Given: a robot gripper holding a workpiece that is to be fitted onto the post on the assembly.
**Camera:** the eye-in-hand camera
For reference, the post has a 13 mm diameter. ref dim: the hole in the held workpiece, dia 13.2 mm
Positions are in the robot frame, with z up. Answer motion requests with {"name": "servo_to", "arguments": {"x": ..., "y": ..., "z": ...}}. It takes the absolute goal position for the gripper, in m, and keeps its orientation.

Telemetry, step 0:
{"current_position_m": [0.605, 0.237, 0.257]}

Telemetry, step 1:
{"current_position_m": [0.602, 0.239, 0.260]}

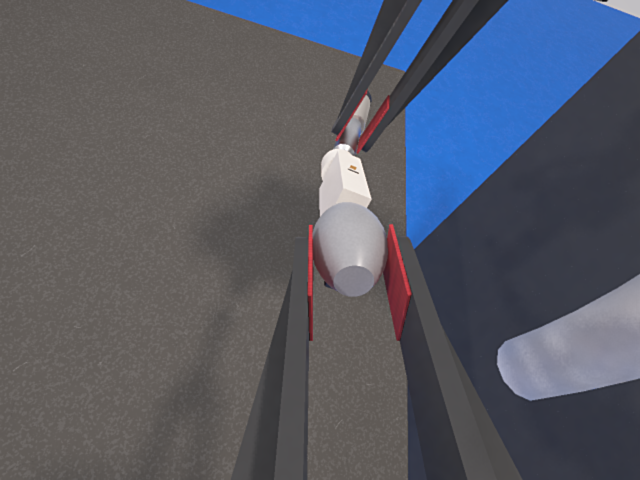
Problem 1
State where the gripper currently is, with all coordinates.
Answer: [0.602, 0.239, 0.260]
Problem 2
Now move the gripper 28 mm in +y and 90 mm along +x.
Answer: {"name": "servo_to", "arguments": {"x": 0.692, "y": 0.267, "z": 0.260}}
